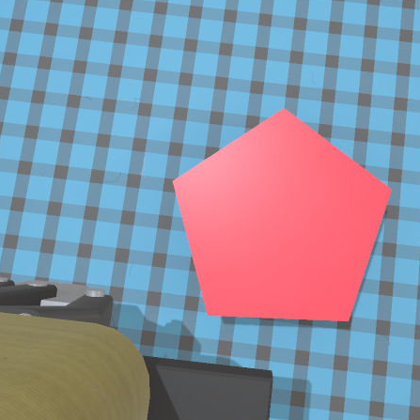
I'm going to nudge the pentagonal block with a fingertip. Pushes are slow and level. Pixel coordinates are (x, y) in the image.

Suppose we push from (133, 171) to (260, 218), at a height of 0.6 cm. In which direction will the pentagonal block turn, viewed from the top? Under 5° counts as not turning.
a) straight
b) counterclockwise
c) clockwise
a
